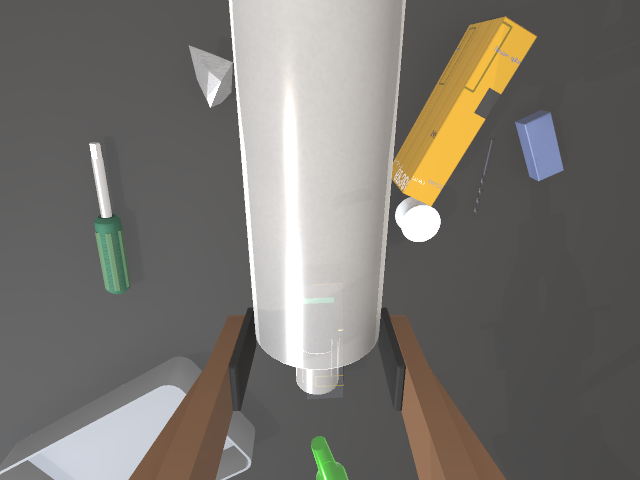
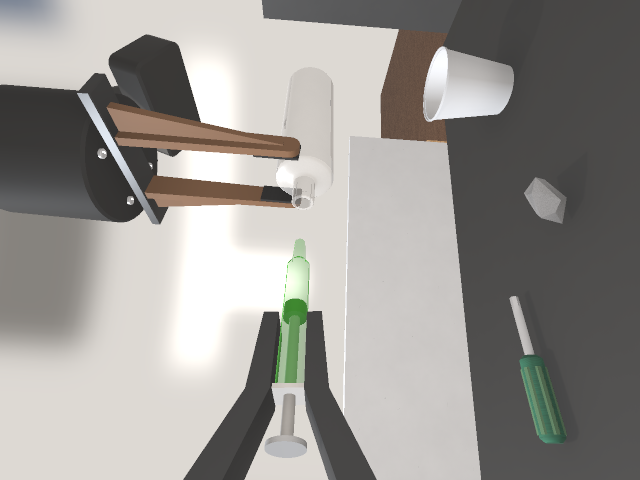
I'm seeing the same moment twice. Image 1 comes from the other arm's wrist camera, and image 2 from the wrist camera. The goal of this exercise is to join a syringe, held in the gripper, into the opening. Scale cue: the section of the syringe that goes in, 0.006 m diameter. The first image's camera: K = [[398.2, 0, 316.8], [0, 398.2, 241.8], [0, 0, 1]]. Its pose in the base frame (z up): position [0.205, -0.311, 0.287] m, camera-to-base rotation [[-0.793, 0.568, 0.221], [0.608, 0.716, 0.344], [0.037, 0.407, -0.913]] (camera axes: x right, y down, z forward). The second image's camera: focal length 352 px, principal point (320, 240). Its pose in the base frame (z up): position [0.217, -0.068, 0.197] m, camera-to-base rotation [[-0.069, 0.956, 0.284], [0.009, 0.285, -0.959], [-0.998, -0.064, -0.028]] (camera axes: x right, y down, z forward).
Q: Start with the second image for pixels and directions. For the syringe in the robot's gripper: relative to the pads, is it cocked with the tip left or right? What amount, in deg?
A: 0°
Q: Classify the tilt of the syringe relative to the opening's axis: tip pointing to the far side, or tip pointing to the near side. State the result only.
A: far side
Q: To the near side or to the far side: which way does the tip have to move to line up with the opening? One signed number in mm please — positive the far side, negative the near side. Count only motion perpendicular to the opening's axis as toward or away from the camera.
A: 0
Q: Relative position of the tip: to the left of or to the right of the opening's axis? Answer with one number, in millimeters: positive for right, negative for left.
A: 0
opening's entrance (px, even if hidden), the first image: (317, 379)
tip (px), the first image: (318, 443)
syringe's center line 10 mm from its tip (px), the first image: (326, 464)
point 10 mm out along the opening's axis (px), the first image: (317, 406)
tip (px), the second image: (300, 242)
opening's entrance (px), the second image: (302, 203)
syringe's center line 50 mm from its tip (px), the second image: (293, 331)
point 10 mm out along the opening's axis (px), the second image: (301, 218)
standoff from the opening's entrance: 25 mm
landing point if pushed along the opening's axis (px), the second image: (302, 202)
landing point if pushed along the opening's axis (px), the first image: (318, 379)
